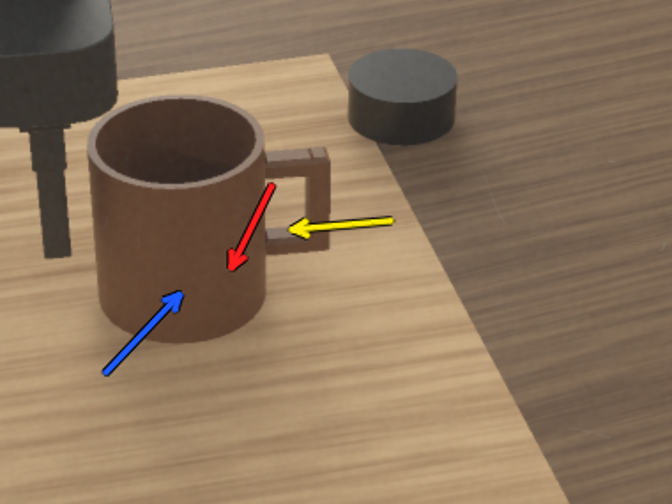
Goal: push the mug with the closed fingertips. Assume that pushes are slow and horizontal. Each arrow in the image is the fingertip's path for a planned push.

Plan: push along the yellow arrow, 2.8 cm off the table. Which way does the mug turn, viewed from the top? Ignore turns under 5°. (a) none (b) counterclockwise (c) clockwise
a
